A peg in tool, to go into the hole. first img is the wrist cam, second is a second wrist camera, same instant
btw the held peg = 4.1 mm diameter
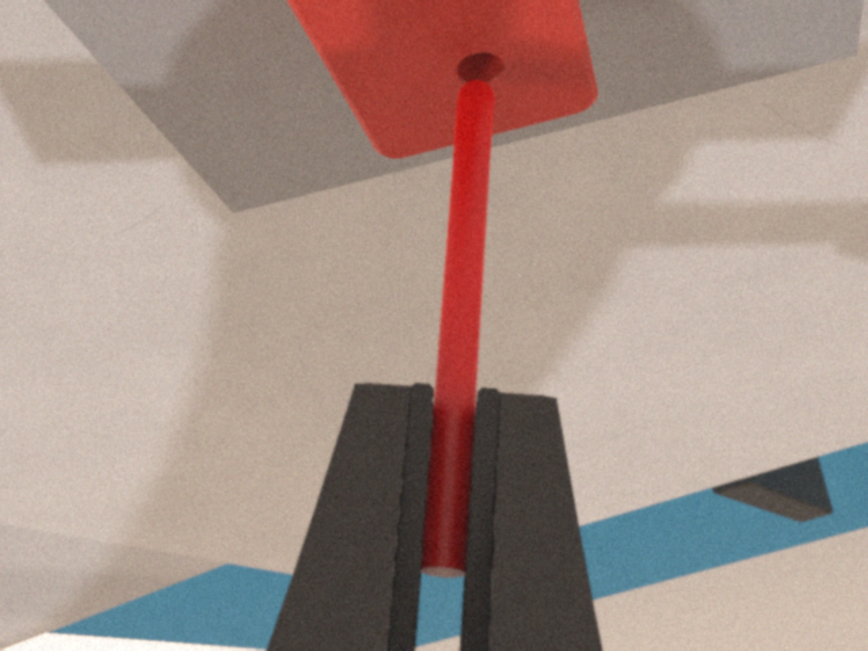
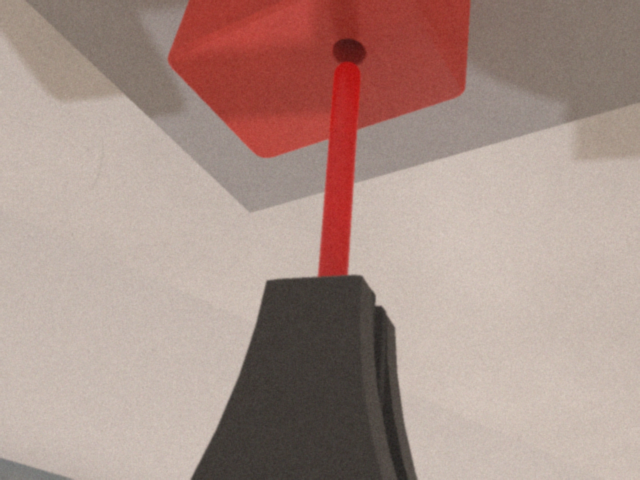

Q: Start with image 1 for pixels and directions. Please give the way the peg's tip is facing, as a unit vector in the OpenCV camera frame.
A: [0.07, -0.90, 0.43]

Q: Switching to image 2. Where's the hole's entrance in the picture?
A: (348, 52)

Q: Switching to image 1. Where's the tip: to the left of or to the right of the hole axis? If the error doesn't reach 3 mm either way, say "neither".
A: neither

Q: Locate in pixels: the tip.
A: (476, 84)

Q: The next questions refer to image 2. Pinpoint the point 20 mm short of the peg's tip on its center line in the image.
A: (339, 178)

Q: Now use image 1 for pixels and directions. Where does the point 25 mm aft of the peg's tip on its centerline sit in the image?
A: (463, 281)

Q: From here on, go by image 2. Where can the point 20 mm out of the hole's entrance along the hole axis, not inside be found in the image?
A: (330, 150)

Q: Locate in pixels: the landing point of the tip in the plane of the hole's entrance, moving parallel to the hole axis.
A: (349, 55)

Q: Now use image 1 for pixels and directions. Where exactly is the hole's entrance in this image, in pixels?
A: (480, 69)

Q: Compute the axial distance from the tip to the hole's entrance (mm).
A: 2 mm

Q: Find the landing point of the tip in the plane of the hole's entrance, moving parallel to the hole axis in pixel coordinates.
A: (474, 69)

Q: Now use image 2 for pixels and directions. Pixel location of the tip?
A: (348, 64)

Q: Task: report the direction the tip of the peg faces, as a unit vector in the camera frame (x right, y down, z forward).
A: [0.07, -0.90, 0.43]

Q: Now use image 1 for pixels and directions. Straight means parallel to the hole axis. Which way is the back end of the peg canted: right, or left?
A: It's canted left.

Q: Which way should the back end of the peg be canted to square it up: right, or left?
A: It should be canted right.

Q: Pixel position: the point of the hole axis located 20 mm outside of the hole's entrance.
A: (502, 218)

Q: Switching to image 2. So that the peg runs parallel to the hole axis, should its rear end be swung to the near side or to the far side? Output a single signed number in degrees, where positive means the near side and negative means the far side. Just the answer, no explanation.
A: +8
